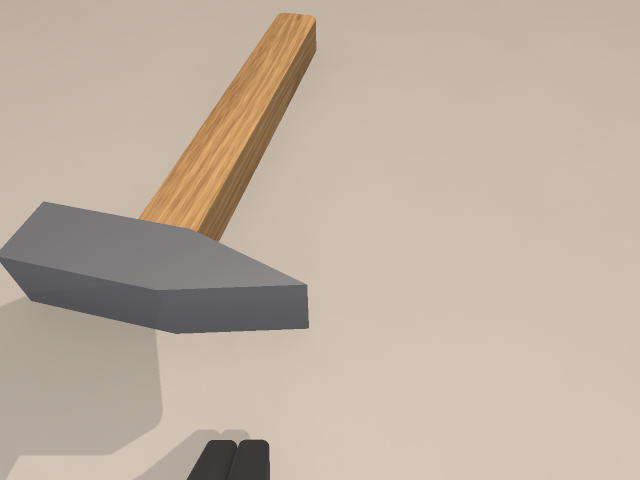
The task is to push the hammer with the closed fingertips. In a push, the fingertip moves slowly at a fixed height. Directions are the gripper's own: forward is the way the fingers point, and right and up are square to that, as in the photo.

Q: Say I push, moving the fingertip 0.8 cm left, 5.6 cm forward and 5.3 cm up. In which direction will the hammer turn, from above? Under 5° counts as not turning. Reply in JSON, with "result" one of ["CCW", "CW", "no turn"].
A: {"result": "CCW"}
